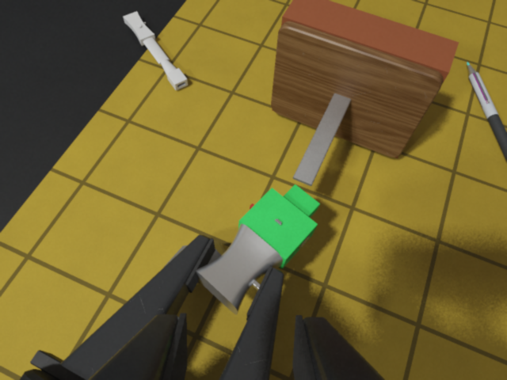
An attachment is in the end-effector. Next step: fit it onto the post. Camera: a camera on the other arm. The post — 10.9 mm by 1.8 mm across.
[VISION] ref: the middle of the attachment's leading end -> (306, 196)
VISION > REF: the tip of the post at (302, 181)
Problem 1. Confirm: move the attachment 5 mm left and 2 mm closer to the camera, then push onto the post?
Not yet. Tilt the attachment's tail end 17° right, pivoting on its leading end. Twist it 2° counterclockwise, as seen from its tail end. Then make that move, and push it straight on.

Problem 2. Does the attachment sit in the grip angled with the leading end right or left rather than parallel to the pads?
Right

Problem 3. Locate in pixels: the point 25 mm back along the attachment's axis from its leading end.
(275, 229)

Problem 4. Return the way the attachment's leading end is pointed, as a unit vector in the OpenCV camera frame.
[0.66, -0.64, 0.38]

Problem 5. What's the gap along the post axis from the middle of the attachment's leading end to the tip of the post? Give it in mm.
6 mm

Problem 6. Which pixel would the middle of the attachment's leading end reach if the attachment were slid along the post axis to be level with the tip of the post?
(310, 187)

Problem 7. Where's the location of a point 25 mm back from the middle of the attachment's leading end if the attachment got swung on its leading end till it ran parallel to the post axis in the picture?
(288, 236)

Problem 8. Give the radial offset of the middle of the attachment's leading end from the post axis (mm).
6
